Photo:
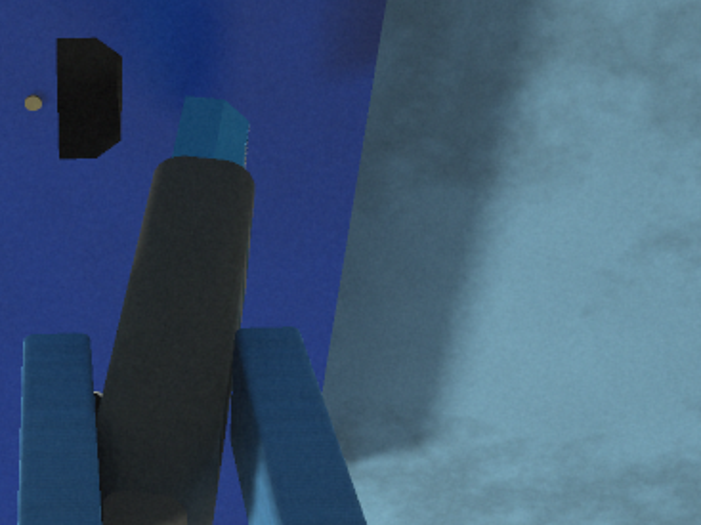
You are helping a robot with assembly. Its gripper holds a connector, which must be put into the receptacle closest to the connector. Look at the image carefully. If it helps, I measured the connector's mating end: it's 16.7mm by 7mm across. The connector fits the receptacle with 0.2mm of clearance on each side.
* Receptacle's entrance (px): [89, 100]
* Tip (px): [214, 159]
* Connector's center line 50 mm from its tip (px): [148, 516]
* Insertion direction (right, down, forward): [-0.03, -0.68, 0.73]
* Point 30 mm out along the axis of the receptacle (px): [99, 278]
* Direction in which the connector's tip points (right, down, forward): [0.18, -0.67, 0.72]
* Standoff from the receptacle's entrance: 9.9 mm
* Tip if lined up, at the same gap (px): [92, 153]
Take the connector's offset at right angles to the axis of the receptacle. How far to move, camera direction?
2.8 mm toward the camera.
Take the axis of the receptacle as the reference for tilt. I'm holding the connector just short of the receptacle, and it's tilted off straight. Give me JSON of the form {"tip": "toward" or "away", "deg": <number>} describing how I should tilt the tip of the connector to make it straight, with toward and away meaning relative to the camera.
{"tip": "toward", "deg": 2}
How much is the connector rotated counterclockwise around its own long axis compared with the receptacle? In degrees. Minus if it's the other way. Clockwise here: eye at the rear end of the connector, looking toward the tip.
0
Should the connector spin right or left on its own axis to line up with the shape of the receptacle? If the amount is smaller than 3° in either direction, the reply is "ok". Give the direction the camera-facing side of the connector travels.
ok
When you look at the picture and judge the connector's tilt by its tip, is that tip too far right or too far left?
The tip is too far right.
